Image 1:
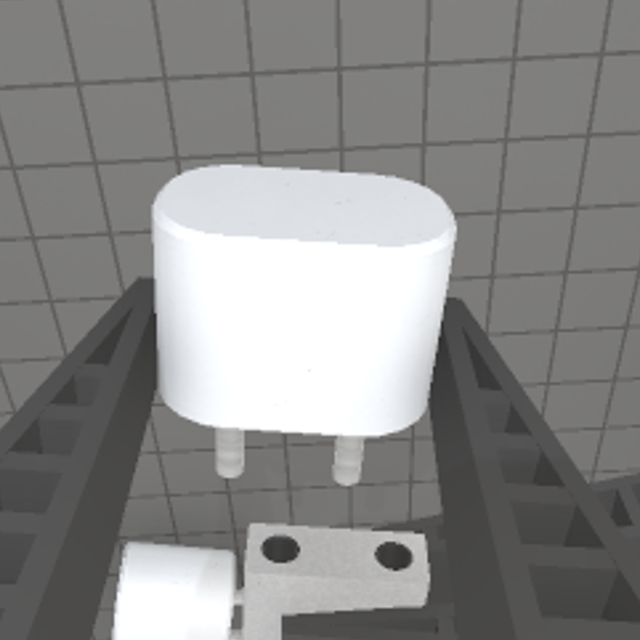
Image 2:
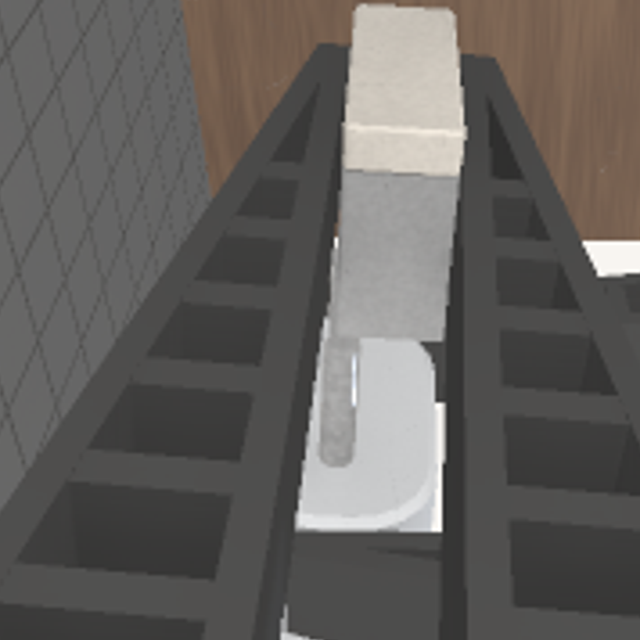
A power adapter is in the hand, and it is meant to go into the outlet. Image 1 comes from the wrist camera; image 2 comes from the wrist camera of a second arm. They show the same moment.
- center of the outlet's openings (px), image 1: [337, 552]
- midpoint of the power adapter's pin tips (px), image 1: [288, 475]
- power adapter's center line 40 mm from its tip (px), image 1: [302, 256]
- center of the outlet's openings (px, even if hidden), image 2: [390, 255]
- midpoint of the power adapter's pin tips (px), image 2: [346, 293]
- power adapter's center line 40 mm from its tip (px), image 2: [333, 528]
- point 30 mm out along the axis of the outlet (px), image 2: [375, 456]
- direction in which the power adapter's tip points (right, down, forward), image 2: [0.06, -0.88, -0.47]
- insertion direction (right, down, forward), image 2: [0.06, -0.88, -0.47]
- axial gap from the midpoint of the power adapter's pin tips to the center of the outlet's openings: 12 mm
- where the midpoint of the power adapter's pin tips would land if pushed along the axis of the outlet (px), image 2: [350, 210]
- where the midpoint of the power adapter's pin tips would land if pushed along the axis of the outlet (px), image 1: [284, 528]
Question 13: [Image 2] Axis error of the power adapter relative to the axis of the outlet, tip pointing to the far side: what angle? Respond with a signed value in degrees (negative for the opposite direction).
0
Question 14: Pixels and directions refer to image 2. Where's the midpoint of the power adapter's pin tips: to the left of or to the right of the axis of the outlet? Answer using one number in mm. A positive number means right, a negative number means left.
-5
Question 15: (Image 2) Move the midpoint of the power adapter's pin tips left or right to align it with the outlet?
right
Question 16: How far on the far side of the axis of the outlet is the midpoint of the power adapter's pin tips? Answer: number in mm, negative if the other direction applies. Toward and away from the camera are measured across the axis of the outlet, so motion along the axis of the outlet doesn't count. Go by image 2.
9
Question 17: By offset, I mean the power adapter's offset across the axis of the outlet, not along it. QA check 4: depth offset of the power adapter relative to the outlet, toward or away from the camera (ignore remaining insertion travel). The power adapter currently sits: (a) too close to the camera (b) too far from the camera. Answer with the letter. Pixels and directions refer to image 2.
b
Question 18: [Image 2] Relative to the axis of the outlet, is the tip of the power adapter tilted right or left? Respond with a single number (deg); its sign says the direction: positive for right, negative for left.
0
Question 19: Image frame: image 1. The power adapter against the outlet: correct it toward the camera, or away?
toward the camera
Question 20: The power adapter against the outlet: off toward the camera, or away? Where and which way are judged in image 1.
away
